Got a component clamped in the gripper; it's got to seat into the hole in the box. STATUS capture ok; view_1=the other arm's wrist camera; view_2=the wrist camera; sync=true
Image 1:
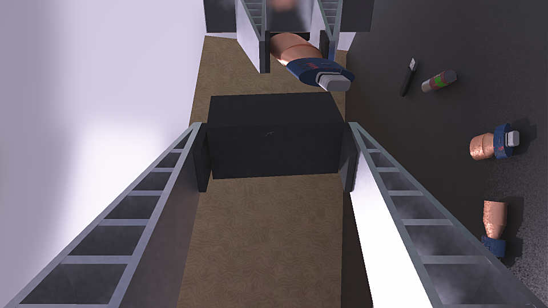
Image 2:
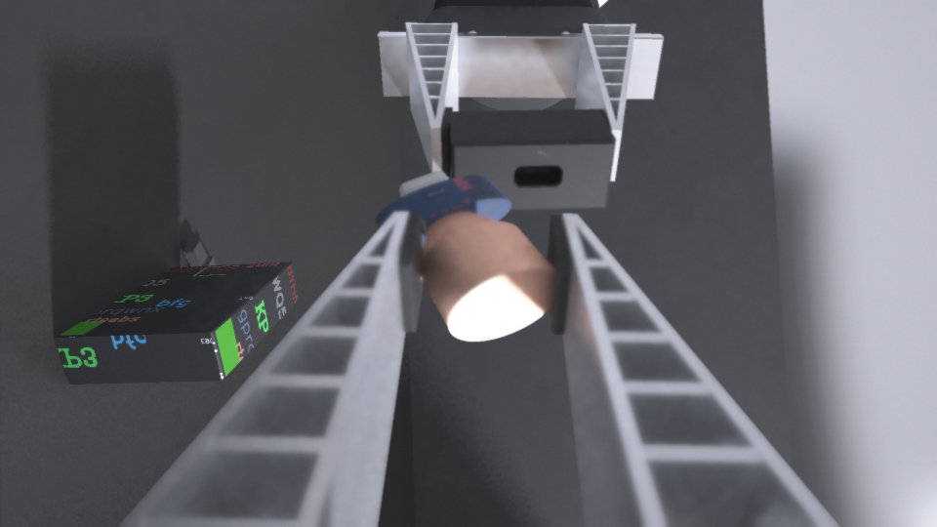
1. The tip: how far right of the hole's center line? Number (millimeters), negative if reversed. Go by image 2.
-26.9
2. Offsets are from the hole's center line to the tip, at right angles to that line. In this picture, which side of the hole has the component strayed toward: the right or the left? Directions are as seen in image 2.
It has strayed toward the left.
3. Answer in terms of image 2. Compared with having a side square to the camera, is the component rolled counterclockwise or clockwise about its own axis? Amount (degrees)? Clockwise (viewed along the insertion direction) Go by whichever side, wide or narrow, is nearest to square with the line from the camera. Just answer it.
18° clockwise
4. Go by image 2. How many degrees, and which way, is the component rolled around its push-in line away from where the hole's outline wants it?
11° counterclockwise.
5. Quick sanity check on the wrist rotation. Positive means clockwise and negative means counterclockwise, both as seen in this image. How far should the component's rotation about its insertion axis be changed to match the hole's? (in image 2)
11°
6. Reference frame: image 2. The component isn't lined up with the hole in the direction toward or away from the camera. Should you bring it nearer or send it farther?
Farther
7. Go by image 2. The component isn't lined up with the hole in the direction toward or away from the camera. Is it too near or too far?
Too near
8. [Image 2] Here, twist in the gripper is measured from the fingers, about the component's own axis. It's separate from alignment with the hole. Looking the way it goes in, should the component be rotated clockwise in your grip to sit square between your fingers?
Yes
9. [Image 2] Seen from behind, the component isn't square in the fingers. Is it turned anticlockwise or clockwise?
anticlockwise
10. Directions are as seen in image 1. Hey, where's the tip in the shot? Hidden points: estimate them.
(338,86)
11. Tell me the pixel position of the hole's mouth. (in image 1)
(267,116)
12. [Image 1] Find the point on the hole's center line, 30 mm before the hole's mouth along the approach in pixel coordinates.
(262,81)
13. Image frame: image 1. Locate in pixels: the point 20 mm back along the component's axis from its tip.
(313,66)
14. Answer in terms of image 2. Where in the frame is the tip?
(422,185)
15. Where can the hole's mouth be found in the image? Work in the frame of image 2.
(537,176)
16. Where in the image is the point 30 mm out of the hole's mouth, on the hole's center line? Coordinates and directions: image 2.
(556,241)
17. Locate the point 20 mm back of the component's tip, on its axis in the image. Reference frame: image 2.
(452,227)
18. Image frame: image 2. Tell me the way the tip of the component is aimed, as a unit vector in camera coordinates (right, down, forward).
[-0.35, -0.51, 0.79]
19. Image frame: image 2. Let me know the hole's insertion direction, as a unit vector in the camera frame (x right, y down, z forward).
[-0.04, -0.56, 0.83]
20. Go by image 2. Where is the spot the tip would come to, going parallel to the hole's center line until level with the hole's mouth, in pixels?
(424,161)
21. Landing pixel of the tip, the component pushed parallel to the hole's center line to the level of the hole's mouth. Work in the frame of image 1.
(347,101)
